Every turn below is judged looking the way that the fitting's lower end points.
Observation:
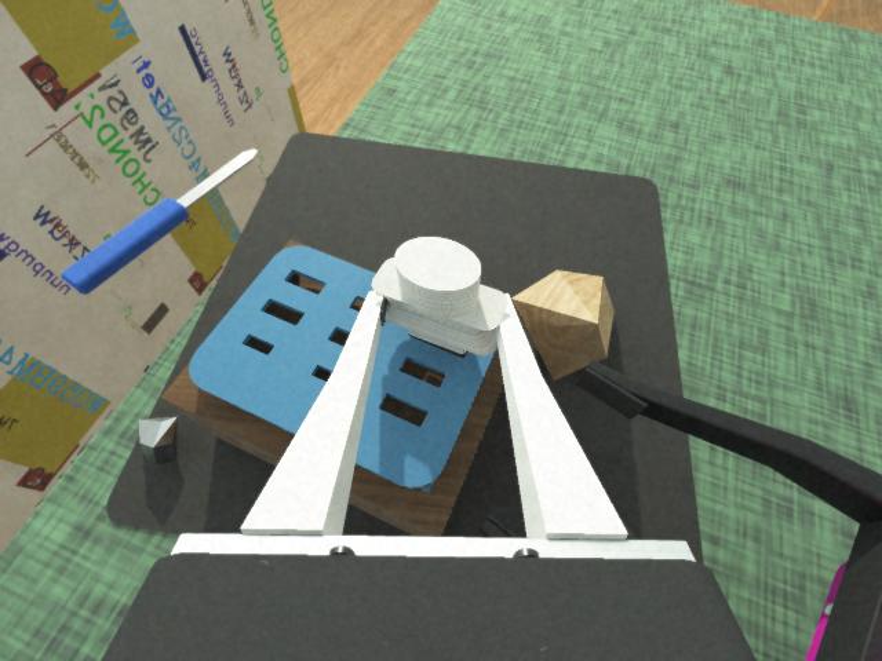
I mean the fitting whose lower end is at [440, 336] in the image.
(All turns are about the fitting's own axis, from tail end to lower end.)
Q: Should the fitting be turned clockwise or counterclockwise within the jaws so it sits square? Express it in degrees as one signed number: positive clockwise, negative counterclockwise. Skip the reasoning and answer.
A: -23.6

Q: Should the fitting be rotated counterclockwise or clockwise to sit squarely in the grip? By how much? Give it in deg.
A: counterclockwise, 23.6°
